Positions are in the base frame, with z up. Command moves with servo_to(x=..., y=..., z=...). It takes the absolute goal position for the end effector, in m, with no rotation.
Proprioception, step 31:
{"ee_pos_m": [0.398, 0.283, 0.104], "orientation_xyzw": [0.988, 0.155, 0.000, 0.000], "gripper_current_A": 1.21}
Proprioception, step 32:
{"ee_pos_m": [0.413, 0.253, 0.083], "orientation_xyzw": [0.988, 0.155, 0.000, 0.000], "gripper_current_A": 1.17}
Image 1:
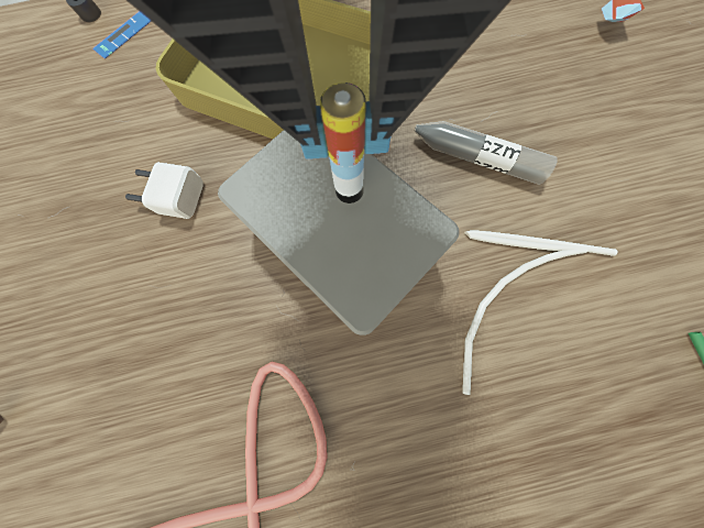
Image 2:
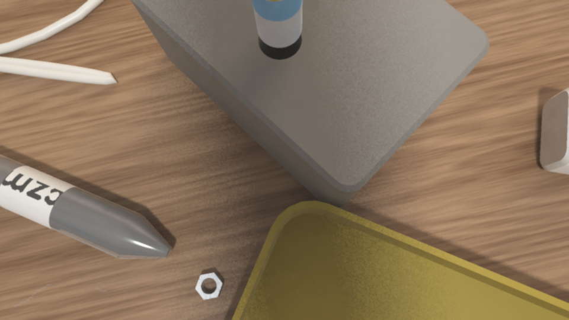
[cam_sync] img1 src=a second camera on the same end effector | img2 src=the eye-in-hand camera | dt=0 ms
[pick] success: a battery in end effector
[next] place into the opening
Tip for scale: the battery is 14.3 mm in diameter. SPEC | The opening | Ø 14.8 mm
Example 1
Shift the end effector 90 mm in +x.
servo_to(x=0.503, y=0.253, z=0.083)

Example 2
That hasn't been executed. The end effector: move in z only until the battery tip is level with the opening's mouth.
servo_to(x=0.413, y=0.253, z=0.076)

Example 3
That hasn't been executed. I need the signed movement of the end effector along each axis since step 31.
[0.015, -0.030, -0.021]
